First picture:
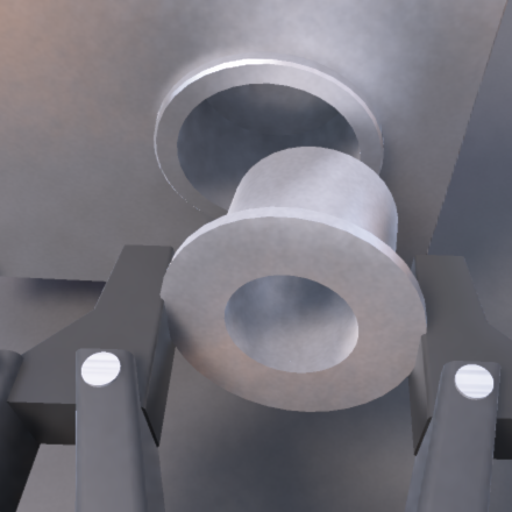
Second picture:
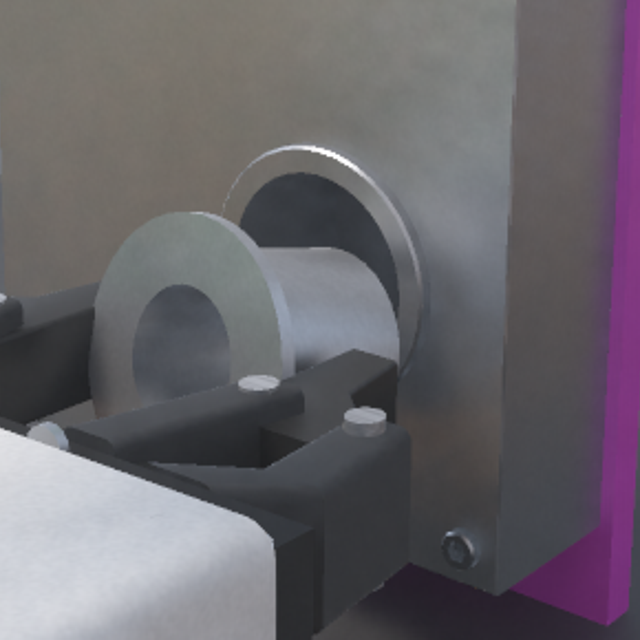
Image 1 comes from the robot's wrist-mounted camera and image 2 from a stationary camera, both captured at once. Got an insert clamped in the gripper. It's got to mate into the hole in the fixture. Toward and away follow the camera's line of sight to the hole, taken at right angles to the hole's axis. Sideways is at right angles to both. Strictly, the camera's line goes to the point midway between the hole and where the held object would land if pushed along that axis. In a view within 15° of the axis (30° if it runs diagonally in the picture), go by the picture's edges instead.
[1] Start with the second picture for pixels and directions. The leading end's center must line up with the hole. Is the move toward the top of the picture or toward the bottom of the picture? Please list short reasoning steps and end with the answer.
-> Leading end at (326, 349), hole at (315, 276)
Gap along the axis ≈ 6.7 mm
Pushed straight in, it lands at (358, 334)
Its miss has a component of 70.2 px toward the bottom of the picture
Scale that way ≈ 7.47 px/mm
Offset = 70.2 / 7.47 = 9.4 mm
Answer: up
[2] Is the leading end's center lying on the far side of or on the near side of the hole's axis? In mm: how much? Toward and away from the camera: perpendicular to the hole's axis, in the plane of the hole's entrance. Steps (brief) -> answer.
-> The second picture: leading end at (326, 349), hole at (315, 276)
The first picture: leading end at (314, 220), hole at (268, 159)
Let g be the gap along the axis, d the offset away from the second picture's camera, and s the offset downward in the second picture
s ≈ 9.4 mm
In the second picture it looks 2.2 mm out along the axis: 0.7 g + 0.71 d - 0.02 s = 2.2
In the first picture it looks 8.0 mm across the axis (right is positive): -0.82 d + 0.57 s = 8.0
Solving: g = 6.7 mm, d = -3.2 mm
Answer: near side, 3.2 mm
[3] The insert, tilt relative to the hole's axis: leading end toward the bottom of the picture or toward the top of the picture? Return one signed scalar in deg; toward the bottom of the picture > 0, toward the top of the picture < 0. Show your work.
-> Leading end at (326, 349)
20 mm back along its center line: (208, 357)
If it were straight, that would be at (220, 397)
The difference has a component of 41.7 px toward the top of the picture
At about 8.16 px/mm, that's 41.7 / 8.16 = 5.1 mm
Its rear end leans asin(5.1 / 20) = 15° that way, so its leading end points toward the bottom of the picture
Answer: 15
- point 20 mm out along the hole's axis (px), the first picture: (261, 260)
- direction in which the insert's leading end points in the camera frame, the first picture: [0.14, -0.68, 0.72]
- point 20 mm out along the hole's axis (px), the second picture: (211, 319)
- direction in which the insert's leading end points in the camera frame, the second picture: [0.63, 0.05, 0.78]
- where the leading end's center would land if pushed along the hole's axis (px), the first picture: (315, 190)
